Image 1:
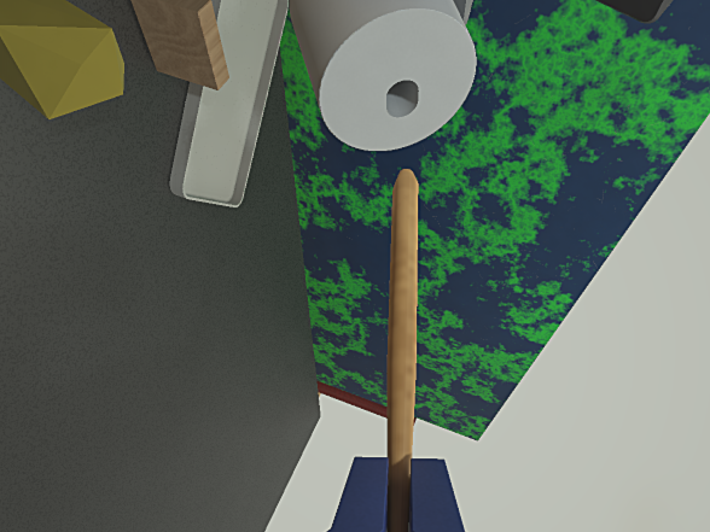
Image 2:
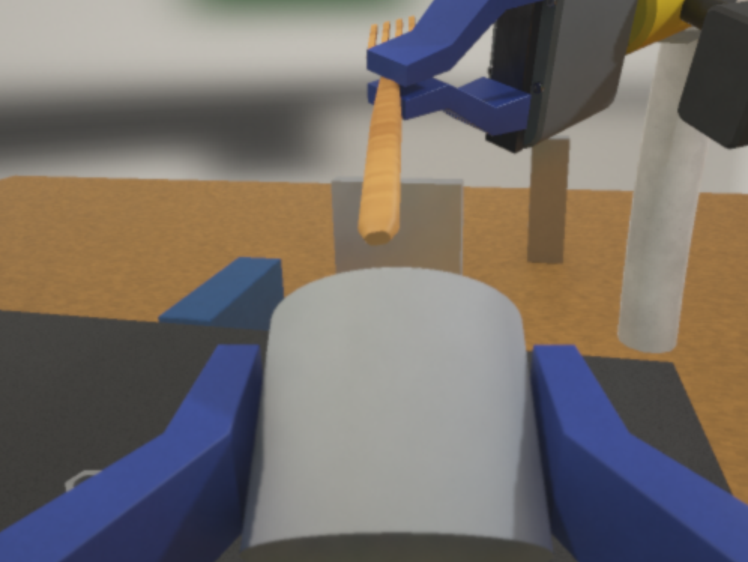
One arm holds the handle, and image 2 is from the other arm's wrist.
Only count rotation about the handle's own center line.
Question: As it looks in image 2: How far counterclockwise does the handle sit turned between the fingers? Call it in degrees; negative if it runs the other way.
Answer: 13

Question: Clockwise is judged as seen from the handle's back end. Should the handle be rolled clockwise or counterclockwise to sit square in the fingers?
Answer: Counterclockwise
